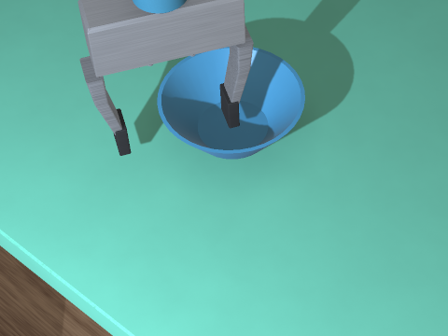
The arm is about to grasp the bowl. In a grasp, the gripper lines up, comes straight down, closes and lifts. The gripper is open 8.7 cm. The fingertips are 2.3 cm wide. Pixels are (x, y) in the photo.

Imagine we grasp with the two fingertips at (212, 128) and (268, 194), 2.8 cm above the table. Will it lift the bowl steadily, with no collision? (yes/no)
no
